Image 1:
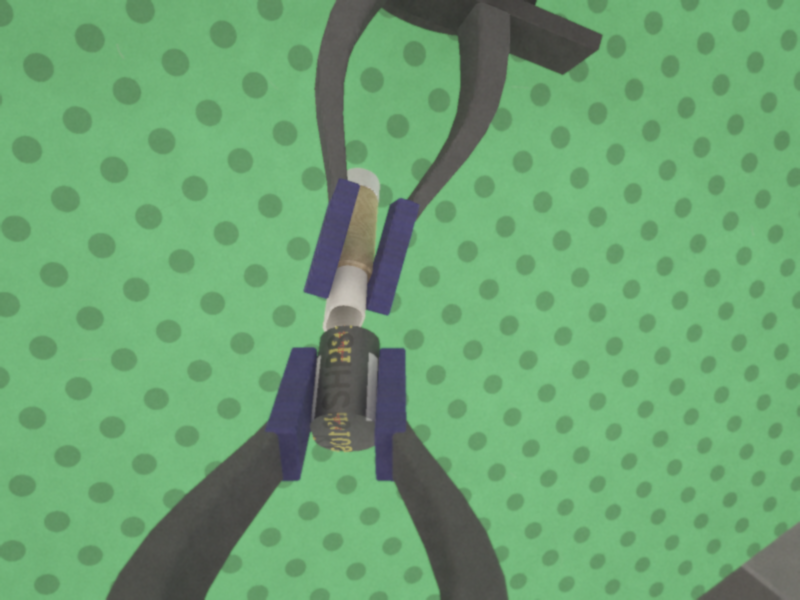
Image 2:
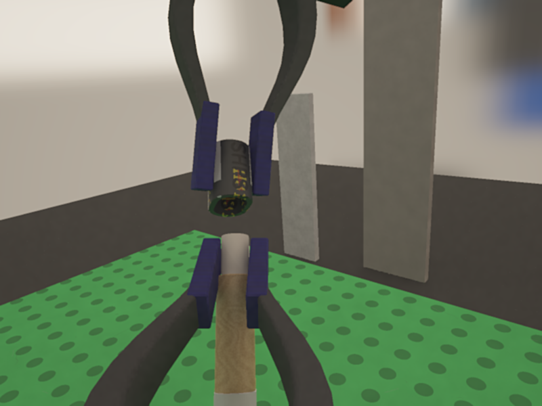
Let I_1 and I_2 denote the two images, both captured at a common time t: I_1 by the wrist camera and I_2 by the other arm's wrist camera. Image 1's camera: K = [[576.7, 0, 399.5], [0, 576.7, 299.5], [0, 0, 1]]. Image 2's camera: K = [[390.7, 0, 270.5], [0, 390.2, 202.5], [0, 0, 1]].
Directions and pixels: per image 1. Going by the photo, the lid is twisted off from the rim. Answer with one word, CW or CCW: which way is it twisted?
CCW
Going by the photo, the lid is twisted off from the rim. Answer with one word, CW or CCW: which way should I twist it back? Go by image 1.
CW
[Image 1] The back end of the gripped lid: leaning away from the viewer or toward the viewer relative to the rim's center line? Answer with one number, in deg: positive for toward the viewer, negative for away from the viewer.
-6
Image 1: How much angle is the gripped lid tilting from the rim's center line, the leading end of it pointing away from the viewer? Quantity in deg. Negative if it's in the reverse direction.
-6
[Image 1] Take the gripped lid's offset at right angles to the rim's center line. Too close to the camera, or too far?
Too close.
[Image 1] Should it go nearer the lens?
No
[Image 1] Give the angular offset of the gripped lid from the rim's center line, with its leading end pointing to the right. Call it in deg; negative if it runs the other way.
-1
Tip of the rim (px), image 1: (343, 321)
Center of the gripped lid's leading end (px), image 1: (350, 347)
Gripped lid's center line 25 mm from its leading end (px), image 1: (345, 427)
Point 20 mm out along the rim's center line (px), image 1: (338, 374)
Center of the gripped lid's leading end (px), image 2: (230, 206)
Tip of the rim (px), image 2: (235, 238)
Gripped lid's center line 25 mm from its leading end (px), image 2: (228, 156)
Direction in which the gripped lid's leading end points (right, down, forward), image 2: [0.07, 0.90, -0.42]
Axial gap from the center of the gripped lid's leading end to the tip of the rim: 13 mm
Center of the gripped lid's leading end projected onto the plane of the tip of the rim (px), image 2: (230, 236)
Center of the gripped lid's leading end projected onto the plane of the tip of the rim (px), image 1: (353, 314)
